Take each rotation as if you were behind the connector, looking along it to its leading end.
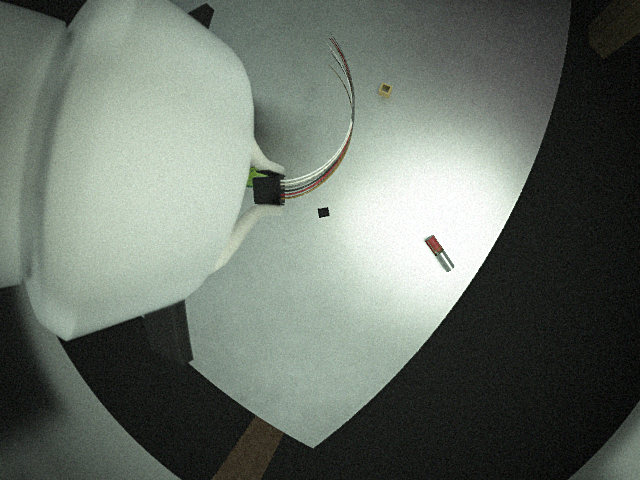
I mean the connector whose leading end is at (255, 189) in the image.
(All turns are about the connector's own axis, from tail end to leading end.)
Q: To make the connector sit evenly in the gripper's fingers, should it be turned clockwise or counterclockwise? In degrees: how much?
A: 14° clockwise
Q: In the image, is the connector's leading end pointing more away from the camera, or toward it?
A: Away
